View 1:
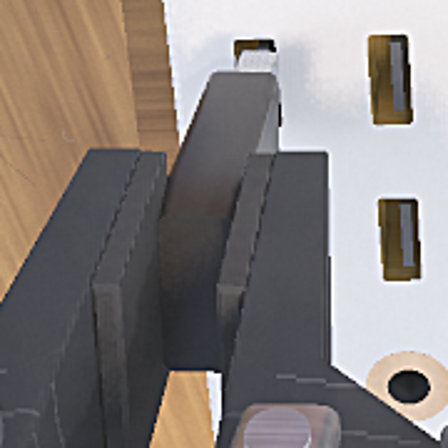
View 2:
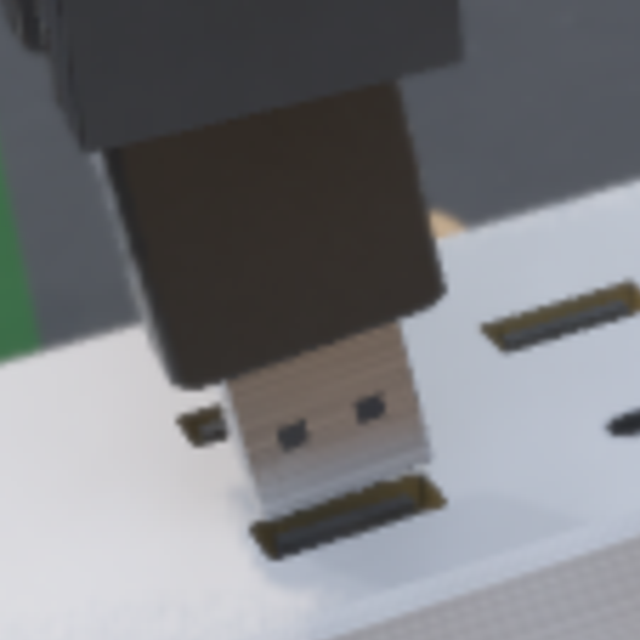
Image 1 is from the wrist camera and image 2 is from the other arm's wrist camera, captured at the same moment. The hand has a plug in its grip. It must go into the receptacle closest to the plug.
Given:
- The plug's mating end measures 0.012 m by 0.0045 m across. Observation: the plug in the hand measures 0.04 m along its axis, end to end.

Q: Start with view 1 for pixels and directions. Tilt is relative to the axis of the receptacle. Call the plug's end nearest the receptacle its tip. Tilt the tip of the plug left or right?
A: Left

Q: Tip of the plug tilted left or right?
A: Right

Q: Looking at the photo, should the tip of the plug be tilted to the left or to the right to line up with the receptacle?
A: To the left.

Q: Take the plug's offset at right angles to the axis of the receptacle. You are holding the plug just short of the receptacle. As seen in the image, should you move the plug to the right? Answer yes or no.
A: No

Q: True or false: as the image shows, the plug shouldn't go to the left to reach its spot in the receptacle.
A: False

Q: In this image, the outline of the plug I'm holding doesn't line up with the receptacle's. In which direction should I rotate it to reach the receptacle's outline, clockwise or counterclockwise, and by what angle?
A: Counterclockwise, 3°.

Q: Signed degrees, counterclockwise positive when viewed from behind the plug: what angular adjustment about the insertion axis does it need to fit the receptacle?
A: +3

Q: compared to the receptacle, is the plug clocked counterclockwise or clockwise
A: clockwise

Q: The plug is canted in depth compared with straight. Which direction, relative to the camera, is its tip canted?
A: Away from the camera

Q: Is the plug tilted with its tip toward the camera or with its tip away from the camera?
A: It's tilted 5° with its tip away from the camera.

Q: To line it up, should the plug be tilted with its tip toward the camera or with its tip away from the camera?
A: Tilt it 5° with its tip toward the camera.
